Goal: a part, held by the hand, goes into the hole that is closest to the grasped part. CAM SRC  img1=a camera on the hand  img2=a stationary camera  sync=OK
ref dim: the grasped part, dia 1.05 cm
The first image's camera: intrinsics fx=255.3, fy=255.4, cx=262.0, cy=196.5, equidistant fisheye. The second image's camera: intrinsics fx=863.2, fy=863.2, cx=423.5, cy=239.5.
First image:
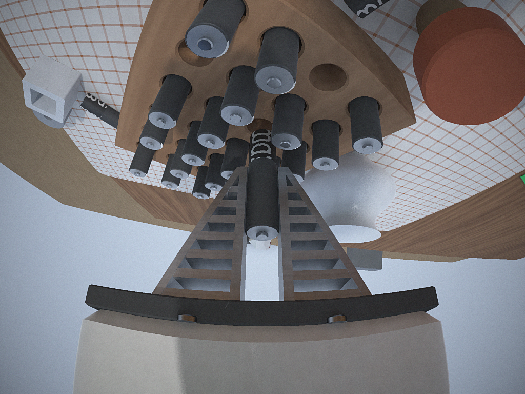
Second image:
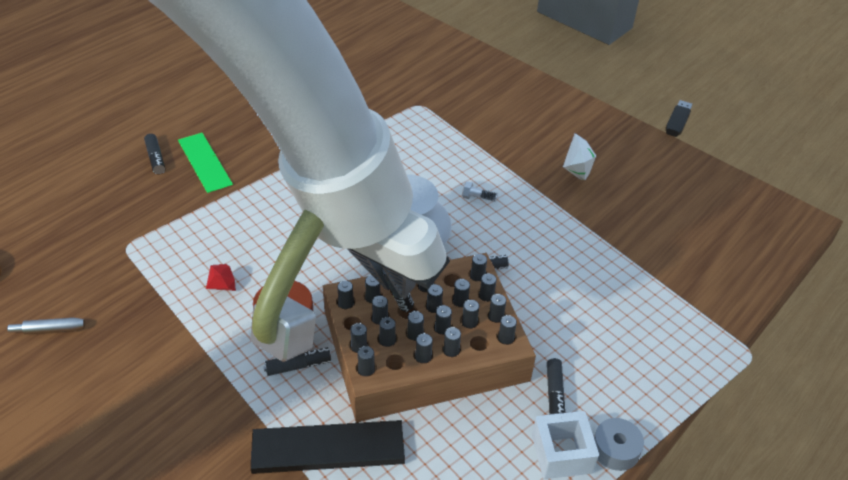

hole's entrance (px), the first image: (260, 128)
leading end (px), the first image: (262, 138)
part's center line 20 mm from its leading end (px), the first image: (262, 174)
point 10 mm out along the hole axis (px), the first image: (256, 148)
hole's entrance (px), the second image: (407, 311)
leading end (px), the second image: (406, 305)
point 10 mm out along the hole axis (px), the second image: (407, 301)
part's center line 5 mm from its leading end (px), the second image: (404, 301)
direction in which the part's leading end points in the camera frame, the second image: [0.23, 0.59, 0.78]
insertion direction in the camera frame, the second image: [-0.03, 0.70, 0.71]
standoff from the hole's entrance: 4 mm
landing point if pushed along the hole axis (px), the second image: (406, 309)
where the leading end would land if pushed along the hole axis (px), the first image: (264, 130)
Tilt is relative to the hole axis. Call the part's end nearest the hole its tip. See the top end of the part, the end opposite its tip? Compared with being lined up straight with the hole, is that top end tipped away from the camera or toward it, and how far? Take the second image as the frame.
Toward the camera, 8 degrees.
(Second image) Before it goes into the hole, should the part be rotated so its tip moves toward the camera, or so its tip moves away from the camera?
It should be rotated so its tip moves toward the camera.
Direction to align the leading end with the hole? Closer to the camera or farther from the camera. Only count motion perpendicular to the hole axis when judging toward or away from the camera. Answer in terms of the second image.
closer
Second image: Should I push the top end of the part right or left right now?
Right
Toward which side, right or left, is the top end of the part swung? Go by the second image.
left
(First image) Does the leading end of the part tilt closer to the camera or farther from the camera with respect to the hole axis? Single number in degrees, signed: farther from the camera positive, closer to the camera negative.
+16
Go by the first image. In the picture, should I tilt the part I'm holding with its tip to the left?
No
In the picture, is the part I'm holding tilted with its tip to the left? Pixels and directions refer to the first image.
Yes
